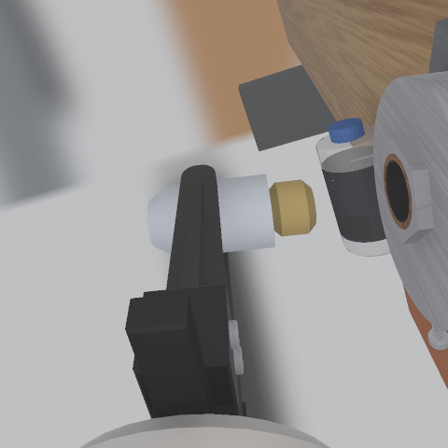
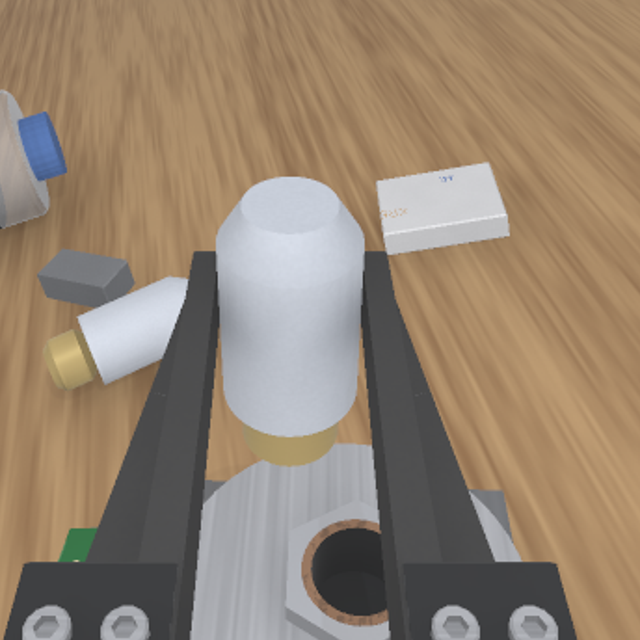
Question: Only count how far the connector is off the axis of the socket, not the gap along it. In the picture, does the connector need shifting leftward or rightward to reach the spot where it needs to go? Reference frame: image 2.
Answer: It needs shifting rightward.
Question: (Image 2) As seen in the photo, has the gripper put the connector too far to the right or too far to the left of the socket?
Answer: It has put it too far to the left.
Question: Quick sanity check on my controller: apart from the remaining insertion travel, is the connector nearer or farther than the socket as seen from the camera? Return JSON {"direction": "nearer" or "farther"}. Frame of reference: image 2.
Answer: {"direction": "farther"}
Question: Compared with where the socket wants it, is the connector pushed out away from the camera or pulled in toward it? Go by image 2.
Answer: Pushed out
